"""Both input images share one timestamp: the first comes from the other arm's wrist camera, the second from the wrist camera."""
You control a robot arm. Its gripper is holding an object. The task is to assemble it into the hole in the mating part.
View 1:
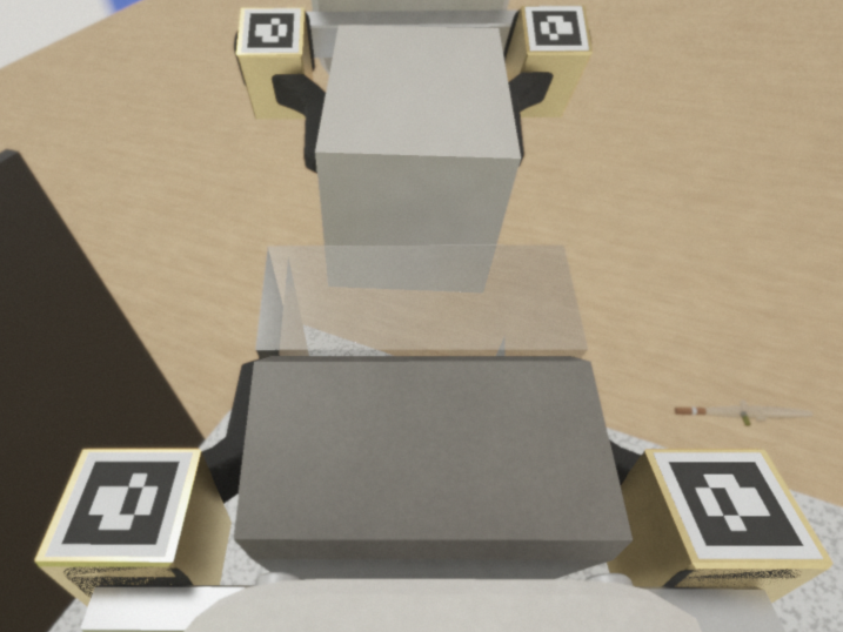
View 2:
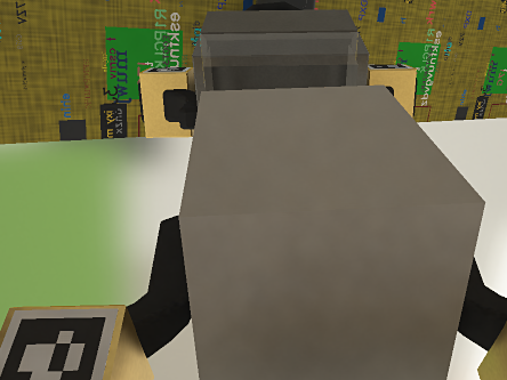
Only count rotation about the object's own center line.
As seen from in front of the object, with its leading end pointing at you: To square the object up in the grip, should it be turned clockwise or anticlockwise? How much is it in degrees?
0°
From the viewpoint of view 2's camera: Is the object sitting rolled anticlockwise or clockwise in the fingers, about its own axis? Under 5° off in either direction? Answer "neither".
neither
